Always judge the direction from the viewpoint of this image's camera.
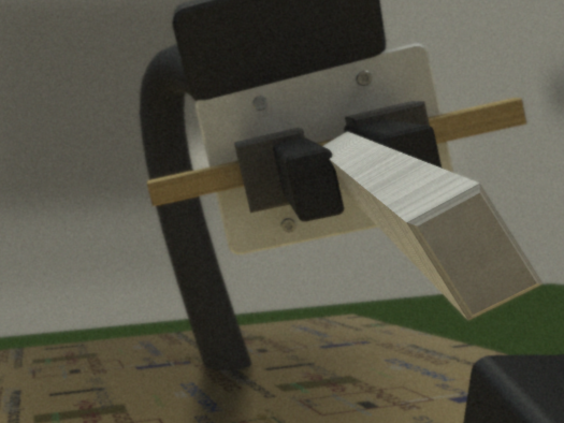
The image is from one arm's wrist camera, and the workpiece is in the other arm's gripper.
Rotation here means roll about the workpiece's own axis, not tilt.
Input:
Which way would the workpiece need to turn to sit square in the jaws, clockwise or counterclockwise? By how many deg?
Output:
19 deg clockwise
